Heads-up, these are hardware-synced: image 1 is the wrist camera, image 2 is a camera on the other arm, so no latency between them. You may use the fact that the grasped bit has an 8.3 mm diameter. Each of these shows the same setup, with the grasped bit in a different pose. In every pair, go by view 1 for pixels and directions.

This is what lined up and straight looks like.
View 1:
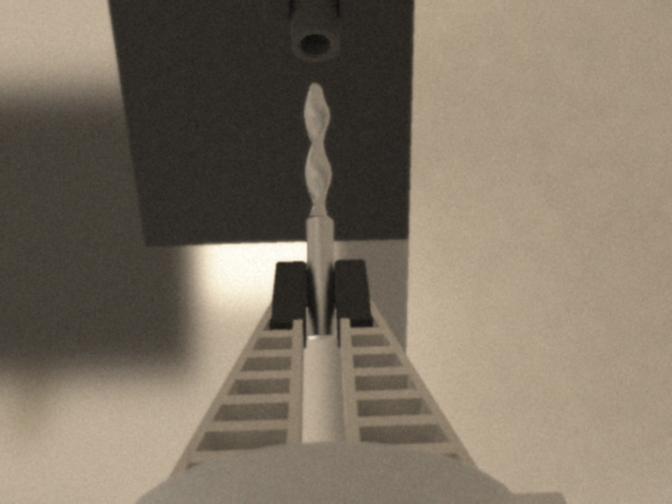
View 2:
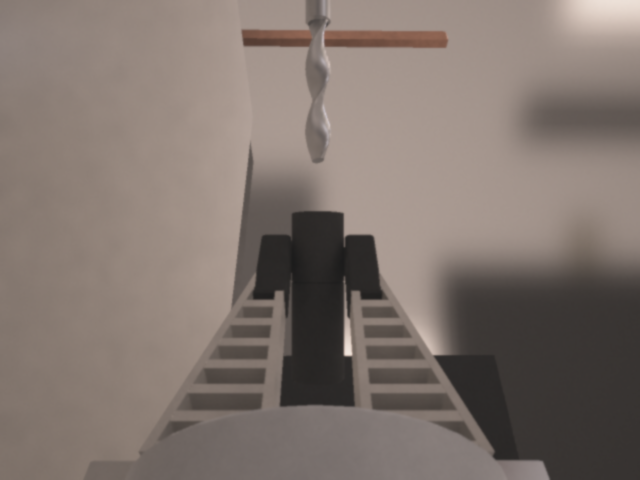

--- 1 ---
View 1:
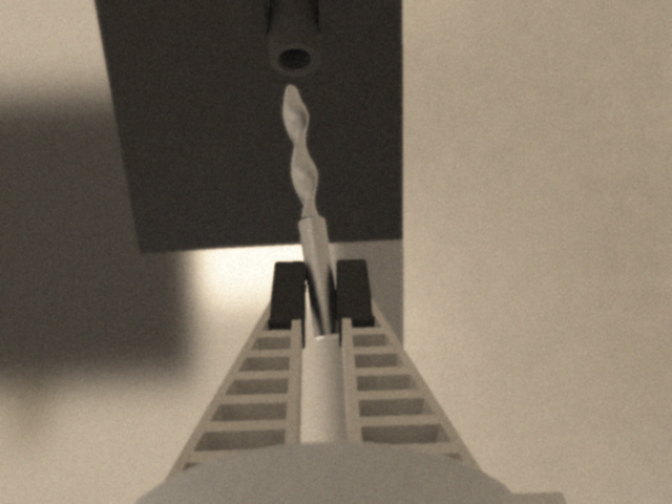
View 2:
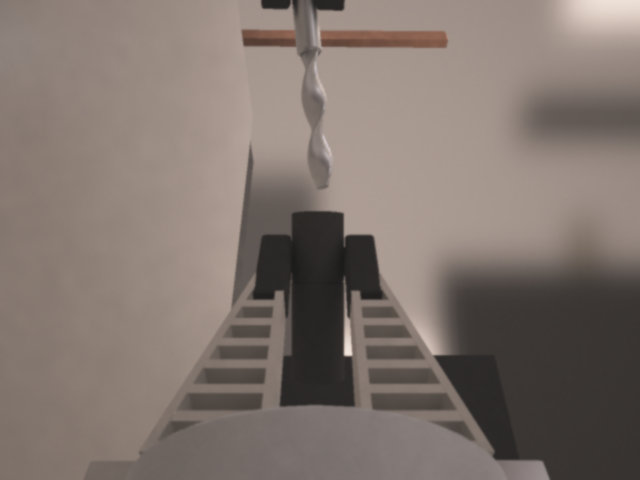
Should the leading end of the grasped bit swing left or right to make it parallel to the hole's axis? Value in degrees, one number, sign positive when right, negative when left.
5.6
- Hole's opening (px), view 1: (295, 60)
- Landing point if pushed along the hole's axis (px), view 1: (291, 68)
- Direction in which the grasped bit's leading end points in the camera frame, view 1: [-0.15, -0.96, 0.25]
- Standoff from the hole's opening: 9.1 mm

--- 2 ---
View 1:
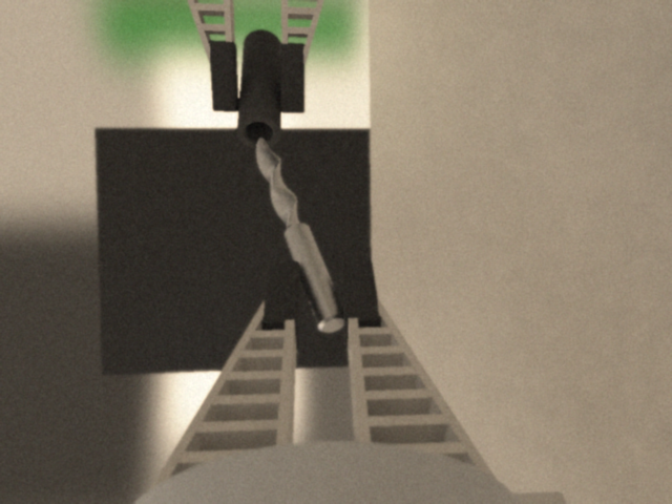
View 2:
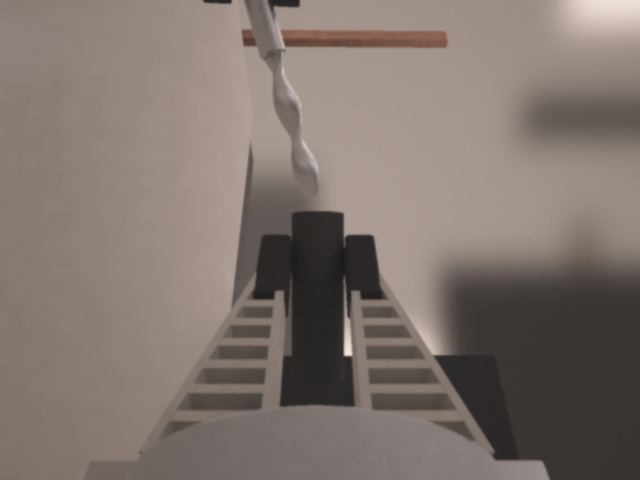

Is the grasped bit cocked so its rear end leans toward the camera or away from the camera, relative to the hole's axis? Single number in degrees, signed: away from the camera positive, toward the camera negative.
-10.7

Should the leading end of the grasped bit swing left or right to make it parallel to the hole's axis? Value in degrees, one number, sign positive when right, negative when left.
14.7
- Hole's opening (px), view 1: (259, 133)
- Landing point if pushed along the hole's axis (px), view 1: (263, 135)
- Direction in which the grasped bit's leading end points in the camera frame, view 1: [-0.33, -0.74, 0.59]
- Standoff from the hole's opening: 5.8 mm

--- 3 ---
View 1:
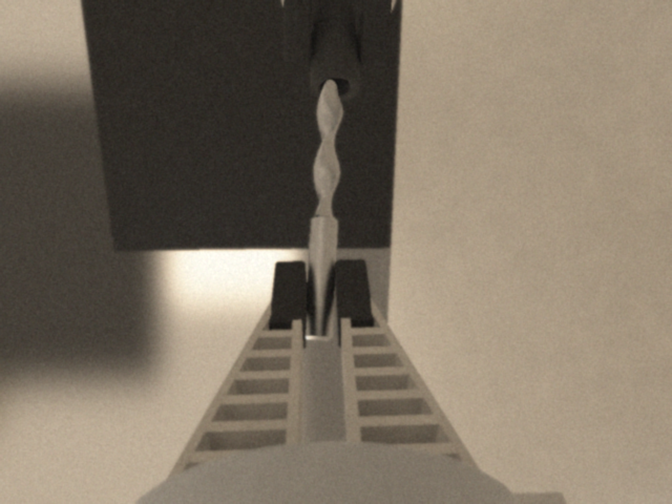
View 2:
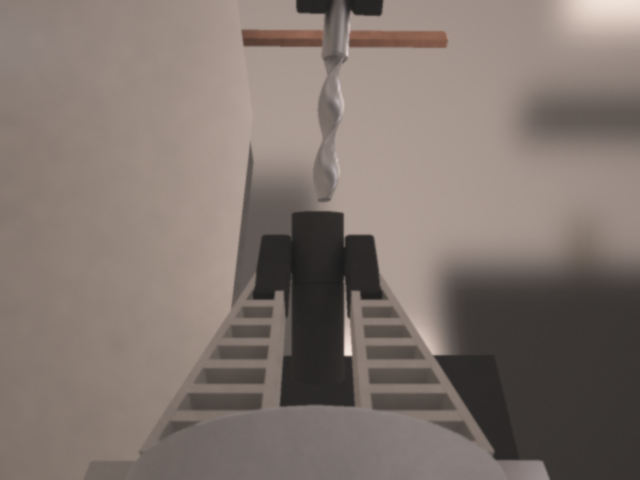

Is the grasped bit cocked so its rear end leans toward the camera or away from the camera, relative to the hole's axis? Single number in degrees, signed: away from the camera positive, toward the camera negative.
2.5

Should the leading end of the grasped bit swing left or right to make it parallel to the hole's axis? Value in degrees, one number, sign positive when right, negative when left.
-4.3
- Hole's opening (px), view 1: (335, 88)
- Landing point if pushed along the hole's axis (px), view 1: (331, 77)
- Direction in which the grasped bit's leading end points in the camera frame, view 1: [0.04, -0.97, 0.22]
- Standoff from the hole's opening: 3.6 mm
